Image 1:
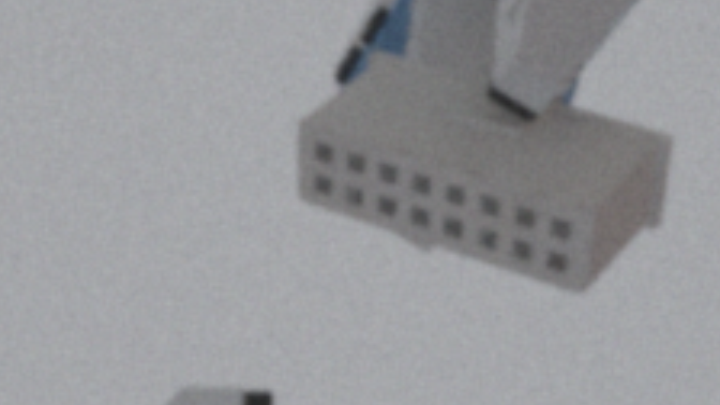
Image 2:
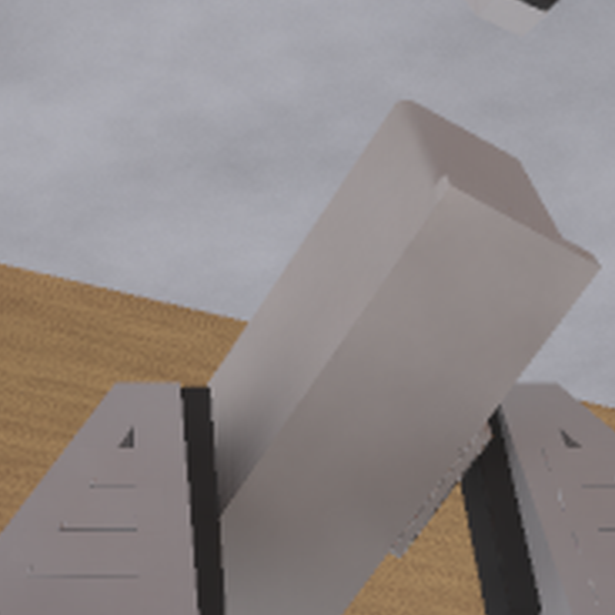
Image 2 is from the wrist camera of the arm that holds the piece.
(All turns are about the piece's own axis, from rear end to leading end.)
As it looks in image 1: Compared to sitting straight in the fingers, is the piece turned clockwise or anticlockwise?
Anticlockwise
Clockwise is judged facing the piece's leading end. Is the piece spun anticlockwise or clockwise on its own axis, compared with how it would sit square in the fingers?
Anticlockwise
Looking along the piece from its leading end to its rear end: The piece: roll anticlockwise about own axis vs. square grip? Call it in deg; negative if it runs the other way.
29.3
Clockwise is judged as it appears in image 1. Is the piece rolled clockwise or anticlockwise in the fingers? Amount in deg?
29.3 degrees anticlockwise
